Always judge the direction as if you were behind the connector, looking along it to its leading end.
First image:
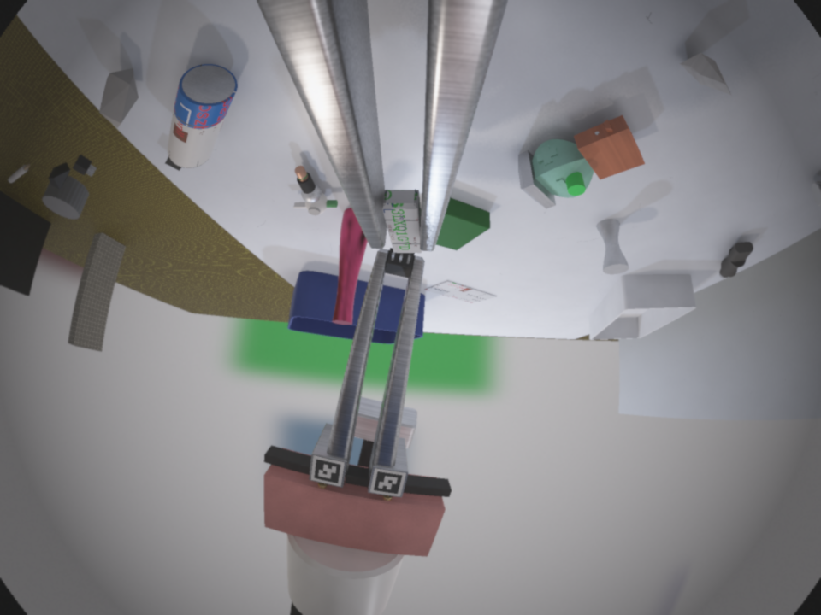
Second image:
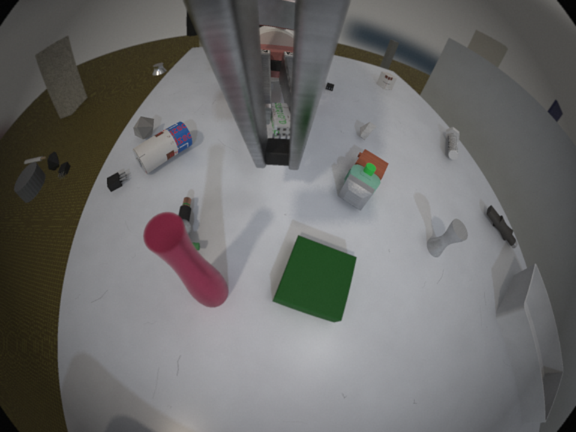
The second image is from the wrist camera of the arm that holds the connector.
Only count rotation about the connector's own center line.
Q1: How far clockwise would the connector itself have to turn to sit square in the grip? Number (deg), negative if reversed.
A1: 0
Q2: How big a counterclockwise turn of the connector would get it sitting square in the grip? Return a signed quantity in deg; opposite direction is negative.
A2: 0
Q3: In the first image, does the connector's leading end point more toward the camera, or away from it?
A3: Toward
